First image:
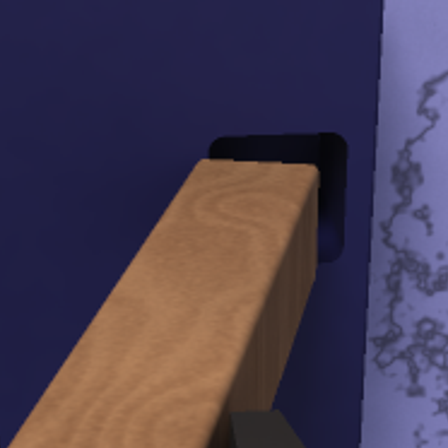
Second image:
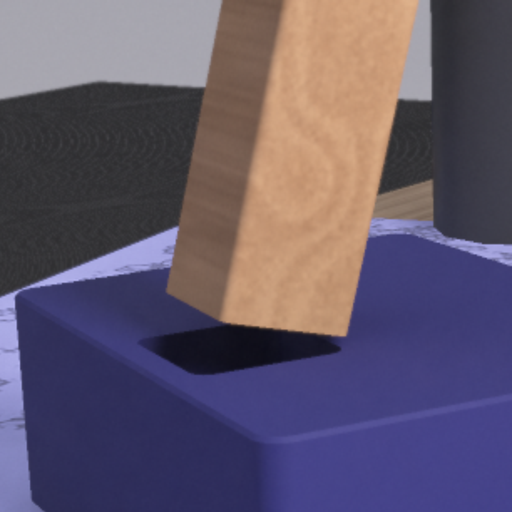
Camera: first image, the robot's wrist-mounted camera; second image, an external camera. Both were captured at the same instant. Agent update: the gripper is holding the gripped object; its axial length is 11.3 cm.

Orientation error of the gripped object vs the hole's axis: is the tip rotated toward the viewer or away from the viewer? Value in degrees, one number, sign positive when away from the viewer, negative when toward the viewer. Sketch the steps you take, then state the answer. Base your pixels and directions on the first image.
Tip at [256, 221]
50 mm back along its center line: [199, 339]
If it were straight, that would be at [285, 347]
The difference has a component of 24.2 px toward the viewer
At about 6.01 px/mm, that's 24.2 / 6.01 = 4.0 mm
Its tail end leans asin(4.0 / 50) = 5° that way, so its tip points away from the viewer
So: 5
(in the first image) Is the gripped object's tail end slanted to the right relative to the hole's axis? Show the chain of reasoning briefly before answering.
Tip at [256, 221]
50 mm back along its center line: [199, 339]
If it were straight, that would be at [285, 347]
The difference has a component of 81.5 px to the left
At about 6.75 px/mm, that's 81.5 / 6.75 = 12.1 mm
Its tail end leans asin(12.1 / 50) = 14° that way, so its tip points to the right
So: no
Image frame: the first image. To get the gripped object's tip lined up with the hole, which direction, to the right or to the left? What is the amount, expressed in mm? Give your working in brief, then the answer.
Tip at [256, 221], hole at [277, 201]
Gap along the axis ≈ 4.0 mm
Pushed straight in, it lands at [254, 212]
Its miss has a component of 24.7 px to the left
Scale that way ≈ 5.47 px/mm
Offset = 24.7 / 5.47 = 4.5 mm
So: right, 4.5 mm
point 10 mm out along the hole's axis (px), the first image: [283, 221]
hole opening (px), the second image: [237, 345]
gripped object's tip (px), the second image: [254, 313]
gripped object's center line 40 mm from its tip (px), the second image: [307, 54]
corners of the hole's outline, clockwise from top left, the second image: [131, 340], [274, 316], [349, 350], [197, 377]
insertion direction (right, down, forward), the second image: [0.05, 0.95, 0.31]
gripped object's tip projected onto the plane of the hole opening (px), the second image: [255, 338]
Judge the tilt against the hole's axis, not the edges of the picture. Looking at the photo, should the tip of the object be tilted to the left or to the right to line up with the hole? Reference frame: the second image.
To the right.
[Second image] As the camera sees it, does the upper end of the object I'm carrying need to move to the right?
No
